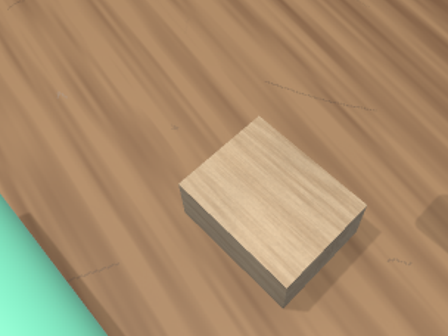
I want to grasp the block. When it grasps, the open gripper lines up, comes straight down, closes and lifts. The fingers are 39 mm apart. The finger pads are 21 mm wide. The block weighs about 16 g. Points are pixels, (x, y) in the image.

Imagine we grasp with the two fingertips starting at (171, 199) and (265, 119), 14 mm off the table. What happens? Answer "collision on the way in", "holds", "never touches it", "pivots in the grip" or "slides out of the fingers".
holds
